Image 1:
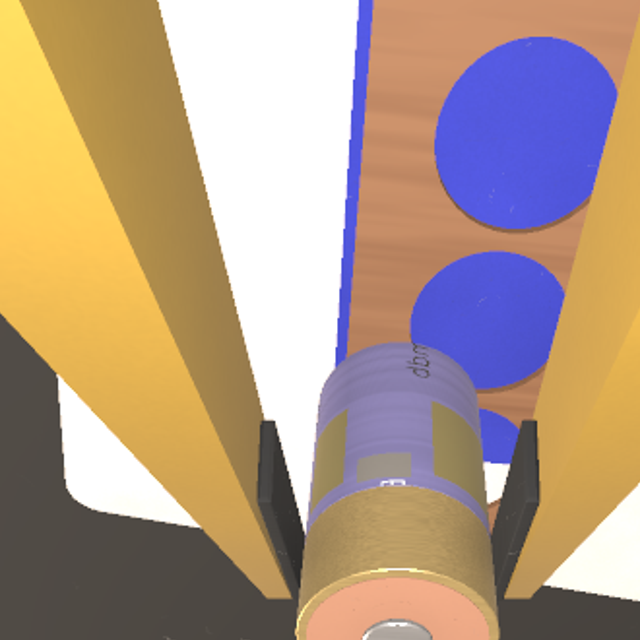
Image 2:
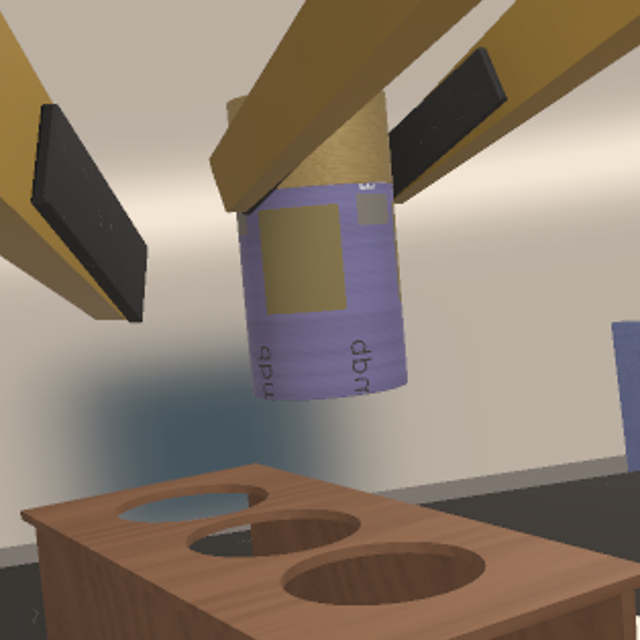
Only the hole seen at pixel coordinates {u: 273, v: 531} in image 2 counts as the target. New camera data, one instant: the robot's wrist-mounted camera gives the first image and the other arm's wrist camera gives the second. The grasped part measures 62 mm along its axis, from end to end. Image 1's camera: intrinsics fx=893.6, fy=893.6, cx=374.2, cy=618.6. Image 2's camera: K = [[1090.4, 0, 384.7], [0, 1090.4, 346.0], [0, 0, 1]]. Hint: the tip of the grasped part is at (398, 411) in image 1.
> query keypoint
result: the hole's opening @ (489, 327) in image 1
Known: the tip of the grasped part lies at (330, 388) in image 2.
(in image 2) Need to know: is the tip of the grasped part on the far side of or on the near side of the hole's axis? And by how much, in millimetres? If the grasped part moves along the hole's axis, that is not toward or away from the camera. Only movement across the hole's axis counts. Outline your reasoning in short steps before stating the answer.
Image 2: tip at (330, 388), hole at (273, 531)
Image 1: tip at (398, 411), hole at (489, 327)
Let g be the gap along the axis, d the offset away from image 2's camera, and s the offset to the right in image 2
s ≈ 14.3 mm
In image 2 it looks 28.4 mm out along the axis: 0.97 g + 0.25 d - 0.01 s = 28.4
In image 1 it looks -20.4 mm across the axis (right is positive): -0.72 d - 0.7 s = -20.4
Solving: g = 25.7 mm, d = 14.4 mm
So: Far side, 14.4 mm
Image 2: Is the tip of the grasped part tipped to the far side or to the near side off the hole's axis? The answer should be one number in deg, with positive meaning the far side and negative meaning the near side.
0
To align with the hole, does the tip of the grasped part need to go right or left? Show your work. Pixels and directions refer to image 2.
Tip at (330, 388), hole at (273, 531)
Gap along the axis ≈ 25.7 mm
Pushed straight in, it lands at (341, 507)
Its miss has a component of 69.2 px right
Scale that way ≈ 4.84 px/mm
Offset = 69.2 / 4.84 = 14.3 mm
So: Left
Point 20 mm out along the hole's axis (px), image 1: (495, 380)
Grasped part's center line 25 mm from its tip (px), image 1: (397, 492)
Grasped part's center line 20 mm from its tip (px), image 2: (322, 295)
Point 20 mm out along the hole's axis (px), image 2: (264, 433)
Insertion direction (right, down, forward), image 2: [0.08, 0.99, 0.09]
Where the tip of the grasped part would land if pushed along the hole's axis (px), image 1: (398, 342)
